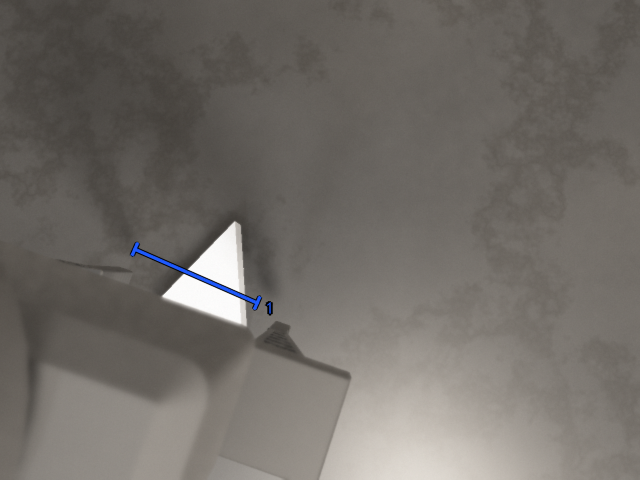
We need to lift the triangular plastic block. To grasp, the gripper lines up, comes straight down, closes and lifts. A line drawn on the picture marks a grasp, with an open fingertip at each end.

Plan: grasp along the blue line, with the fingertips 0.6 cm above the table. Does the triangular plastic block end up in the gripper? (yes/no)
yes
